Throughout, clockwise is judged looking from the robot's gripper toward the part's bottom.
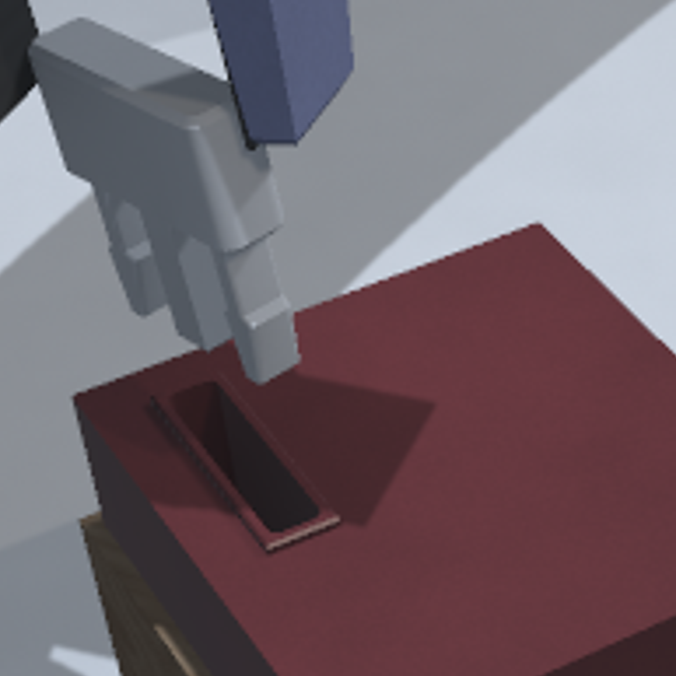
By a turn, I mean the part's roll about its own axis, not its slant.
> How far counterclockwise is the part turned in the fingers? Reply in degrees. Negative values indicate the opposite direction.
-29
